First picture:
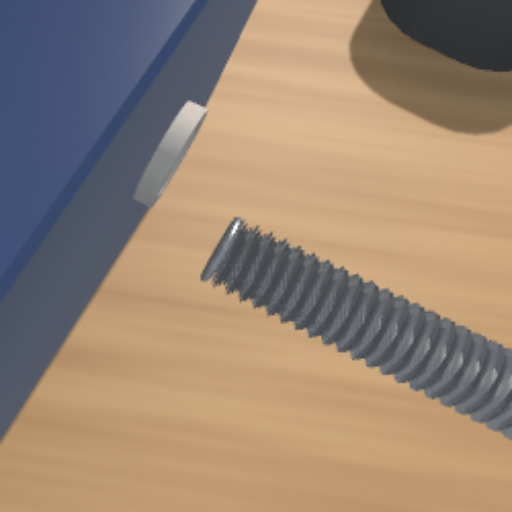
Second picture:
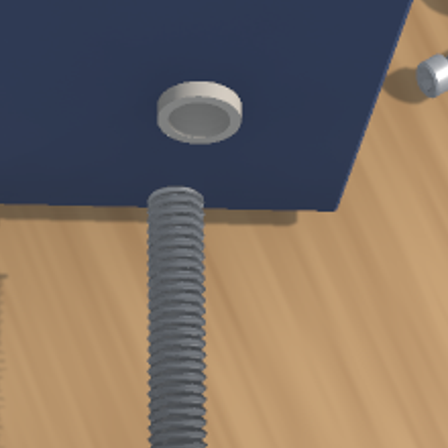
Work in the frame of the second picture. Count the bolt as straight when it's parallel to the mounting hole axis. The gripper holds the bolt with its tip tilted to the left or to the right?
The tip is tilted to the left.
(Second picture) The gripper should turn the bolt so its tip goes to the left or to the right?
So the tip goes to the right.
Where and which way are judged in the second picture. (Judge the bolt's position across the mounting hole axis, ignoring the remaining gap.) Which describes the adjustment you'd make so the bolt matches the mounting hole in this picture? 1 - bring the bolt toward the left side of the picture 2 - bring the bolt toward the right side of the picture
2
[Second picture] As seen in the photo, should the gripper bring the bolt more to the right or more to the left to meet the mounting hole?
It should bring it more to the right.
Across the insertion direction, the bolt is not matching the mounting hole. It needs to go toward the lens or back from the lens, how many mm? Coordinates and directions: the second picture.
Toward the lens, 9 mm.
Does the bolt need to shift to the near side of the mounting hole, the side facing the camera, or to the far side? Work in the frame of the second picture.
near
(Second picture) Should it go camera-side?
Yes.
